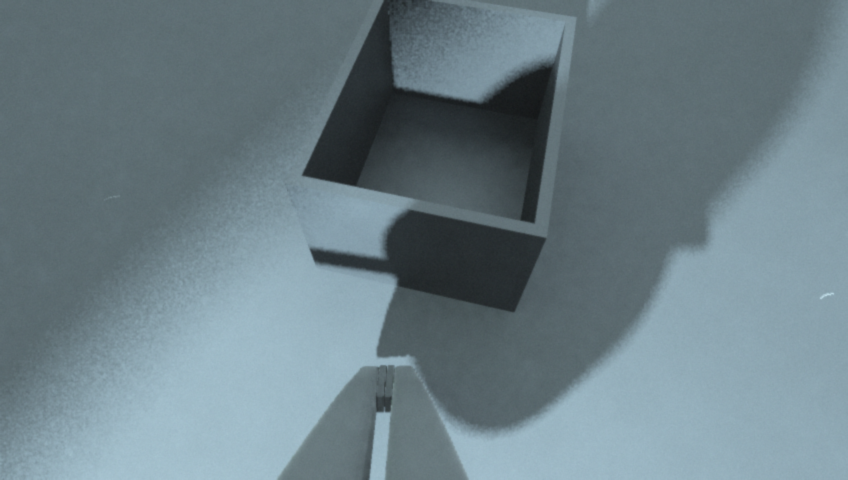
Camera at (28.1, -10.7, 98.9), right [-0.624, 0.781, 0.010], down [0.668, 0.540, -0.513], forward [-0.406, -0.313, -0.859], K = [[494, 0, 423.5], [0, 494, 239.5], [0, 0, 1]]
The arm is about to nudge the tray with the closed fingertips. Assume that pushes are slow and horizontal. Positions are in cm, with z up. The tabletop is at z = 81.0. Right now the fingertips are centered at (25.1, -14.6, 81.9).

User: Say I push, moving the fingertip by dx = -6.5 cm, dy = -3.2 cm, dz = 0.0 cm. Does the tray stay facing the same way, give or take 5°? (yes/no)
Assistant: yes

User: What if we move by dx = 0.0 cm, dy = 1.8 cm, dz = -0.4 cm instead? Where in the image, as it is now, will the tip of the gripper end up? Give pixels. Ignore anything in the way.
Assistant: (427, 408)

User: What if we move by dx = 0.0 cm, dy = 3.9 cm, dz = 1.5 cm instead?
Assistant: (486, 441)

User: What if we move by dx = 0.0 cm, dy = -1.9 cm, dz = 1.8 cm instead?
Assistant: (340, 321)

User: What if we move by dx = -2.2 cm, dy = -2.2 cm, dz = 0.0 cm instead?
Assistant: (382, 290)
